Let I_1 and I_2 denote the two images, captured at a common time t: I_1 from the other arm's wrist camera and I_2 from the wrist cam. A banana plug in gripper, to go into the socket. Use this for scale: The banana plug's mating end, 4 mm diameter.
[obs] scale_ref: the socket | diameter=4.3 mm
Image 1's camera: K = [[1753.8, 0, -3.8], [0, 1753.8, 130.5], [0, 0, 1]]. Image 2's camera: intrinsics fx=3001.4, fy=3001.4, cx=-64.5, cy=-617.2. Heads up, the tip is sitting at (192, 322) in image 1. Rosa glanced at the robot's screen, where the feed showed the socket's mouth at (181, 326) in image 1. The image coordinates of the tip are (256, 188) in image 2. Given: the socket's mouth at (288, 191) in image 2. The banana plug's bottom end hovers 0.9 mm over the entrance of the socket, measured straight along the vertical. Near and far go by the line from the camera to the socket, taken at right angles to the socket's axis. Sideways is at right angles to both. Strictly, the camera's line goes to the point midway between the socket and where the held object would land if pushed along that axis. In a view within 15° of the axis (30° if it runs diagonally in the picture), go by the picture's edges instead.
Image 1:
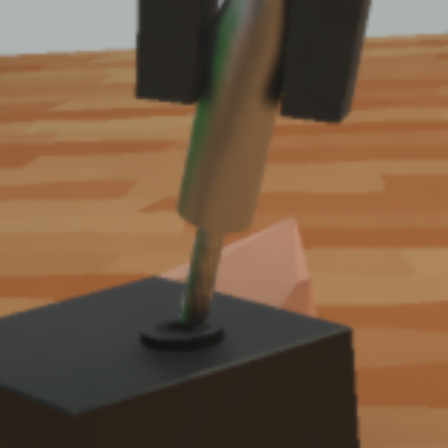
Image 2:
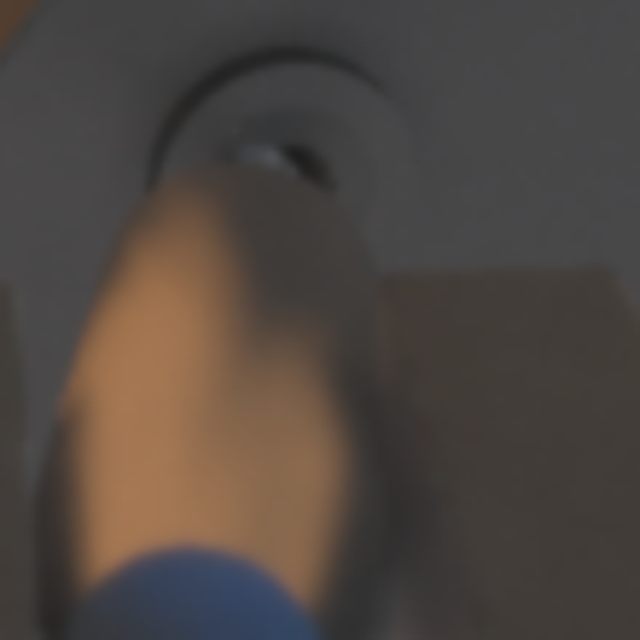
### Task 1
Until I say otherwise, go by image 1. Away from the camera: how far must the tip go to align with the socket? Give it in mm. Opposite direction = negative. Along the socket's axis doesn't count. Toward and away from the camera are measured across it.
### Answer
1.1

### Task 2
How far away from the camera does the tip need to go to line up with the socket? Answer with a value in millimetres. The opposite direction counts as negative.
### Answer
1.1
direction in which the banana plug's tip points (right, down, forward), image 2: [0.14, 0.02, 0.99]
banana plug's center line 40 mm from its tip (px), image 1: (244, 69)
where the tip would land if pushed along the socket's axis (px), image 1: (192, 328)

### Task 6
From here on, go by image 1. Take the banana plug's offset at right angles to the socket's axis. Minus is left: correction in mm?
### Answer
-1.5 mm

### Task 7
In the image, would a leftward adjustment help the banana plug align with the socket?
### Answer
Yes

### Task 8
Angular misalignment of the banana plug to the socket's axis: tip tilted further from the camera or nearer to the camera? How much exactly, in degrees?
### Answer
further, 16.7°
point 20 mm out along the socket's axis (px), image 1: (171, 190)
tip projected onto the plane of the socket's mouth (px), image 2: (250, 179)

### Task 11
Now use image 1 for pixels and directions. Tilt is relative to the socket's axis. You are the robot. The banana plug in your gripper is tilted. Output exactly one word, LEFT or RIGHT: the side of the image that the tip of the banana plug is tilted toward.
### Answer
LEFT

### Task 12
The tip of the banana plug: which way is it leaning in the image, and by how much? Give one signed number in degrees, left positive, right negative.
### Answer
13.6°
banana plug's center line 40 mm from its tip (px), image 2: (215, 506)

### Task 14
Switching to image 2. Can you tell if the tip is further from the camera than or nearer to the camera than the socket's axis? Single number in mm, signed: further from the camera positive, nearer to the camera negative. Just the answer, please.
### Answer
-1.5

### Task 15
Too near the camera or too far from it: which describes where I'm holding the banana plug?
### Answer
Too near the camera.
